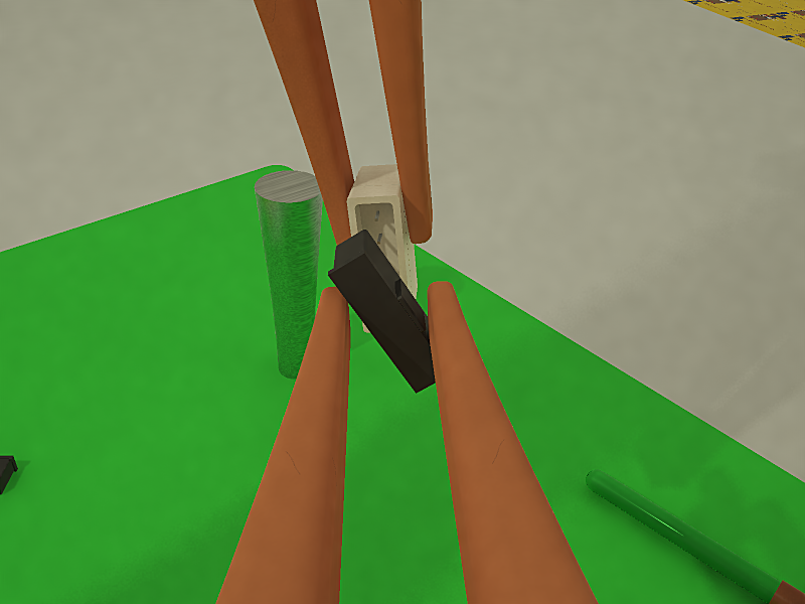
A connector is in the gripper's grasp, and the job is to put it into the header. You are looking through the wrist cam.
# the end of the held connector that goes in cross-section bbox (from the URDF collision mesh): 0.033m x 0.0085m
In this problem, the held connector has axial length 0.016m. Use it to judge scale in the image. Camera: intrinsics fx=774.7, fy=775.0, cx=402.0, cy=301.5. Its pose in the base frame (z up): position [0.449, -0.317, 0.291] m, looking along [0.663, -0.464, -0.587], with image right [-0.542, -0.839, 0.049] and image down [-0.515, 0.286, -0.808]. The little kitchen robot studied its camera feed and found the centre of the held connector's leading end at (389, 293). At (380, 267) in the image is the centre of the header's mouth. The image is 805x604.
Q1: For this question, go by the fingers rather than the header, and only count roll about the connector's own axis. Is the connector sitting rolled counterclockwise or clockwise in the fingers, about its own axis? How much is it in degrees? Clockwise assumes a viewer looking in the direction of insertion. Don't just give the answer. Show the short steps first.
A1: Across its leading end, its midline runs from (374, 302) to (405, 283)
Square in the fingers, that would run from (371, 293) to (407, 292)
So it's rolled about 30° counterclockwise
Final answer: 30° counterclockwise
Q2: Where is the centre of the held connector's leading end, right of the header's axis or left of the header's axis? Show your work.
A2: Leading end at (389, 293), header at (380, 267)
Gap along the axis ≈ 14.4 mm
Pushed straight in, it lands at (395, 266)
Its miss has a component of 14.0 px right
Scale that way ≈ 4.04 px/mm
Offset = 14.0 / 4.04 = 3.5 mm
Final answer: Right
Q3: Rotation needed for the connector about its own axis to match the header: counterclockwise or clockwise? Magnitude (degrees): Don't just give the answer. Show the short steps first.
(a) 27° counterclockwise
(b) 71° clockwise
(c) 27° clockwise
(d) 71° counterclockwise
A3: Across its leading end, its midline runs from (374, 302) to (405, 283)
Matched to the header, that would run from (371, 294) to (407, 291)
So it's rolled about 27° counterclockwise
Final answer: c
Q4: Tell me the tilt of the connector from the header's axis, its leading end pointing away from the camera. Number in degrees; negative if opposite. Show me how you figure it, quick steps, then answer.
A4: Leading end at (389, 293)
10 mm back along its center line: (390, 312)
If it were straight, that would be at (385, 314)
The difference has a component of 2.1 px toward the camera
At about 3.96 px/mm, that's 2.1 / 3.96 = 0.5 mm
Its back end leans asin(0.5 / 10) = 3° that way, so its leading end points away from the camera
Final answer: +3
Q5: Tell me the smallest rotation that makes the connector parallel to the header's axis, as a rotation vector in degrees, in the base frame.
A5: [-2, -1, -7]
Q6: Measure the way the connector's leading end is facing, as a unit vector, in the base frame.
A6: [0.84, -0.51, -0.17]
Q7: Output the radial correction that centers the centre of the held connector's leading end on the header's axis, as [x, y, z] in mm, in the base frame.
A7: [2.1, 2.9, -0.7]
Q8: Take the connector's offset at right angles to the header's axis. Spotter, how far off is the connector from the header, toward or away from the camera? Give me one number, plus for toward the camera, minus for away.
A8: +1.2 mm
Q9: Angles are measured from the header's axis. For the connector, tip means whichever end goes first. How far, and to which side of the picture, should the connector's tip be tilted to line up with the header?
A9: 6° to the right
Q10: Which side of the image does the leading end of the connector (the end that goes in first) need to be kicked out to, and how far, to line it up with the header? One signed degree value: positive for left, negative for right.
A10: -6°
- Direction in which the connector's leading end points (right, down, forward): [-0.04, -0.45, 0.89]
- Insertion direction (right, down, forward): [0.08, -0.47, 0.88]
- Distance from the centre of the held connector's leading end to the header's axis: 3.7 mm
